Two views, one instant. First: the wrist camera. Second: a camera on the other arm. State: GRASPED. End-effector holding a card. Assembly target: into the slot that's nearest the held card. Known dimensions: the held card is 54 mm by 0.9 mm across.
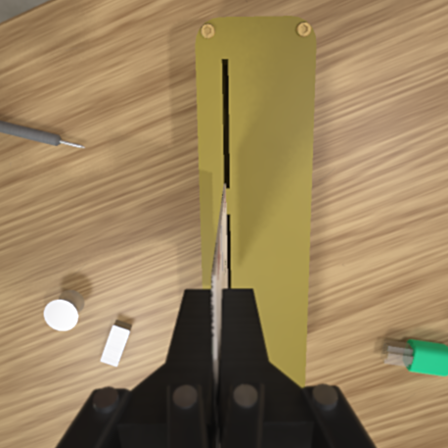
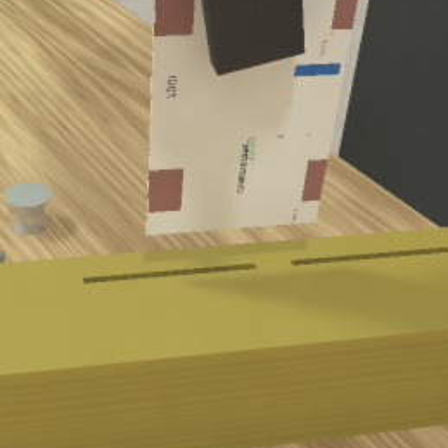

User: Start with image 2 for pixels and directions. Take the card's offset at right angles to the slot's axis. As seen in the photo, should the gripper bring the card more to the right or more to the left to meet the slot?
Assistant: It should bring it more to the left.

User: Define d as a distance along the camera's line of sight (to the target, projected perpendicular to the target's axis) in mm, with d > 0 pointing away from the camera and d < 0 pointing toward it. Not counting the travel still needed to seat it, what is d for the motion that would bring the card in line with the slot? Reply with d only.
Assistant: -5

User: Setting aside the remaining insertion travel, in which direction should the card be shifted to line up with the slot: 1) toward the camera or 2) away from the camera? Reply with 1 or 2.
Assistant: 1
